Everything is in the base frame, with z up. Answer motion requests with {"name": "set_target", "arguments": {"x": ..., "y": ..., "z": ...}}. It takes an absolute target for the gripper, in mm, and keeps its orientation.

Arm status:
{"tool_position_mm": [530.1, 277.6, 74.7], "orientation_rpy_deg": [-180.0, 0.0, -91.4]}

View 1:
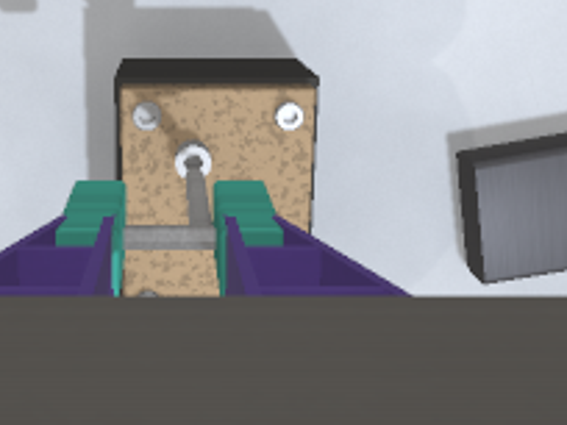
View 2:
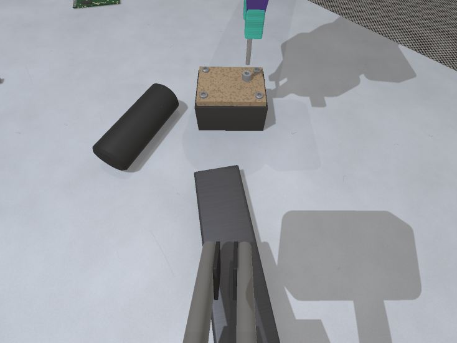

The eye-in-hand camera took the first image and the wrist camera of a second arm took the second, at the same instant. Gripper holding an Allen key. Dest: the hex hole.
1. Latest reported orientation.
[-180.0, 0.0, -91.4]
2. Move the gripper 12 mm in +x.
{"name": "set_target", "arguments": {"x": 542.1, "y": 277.6, "z": 74.7}}
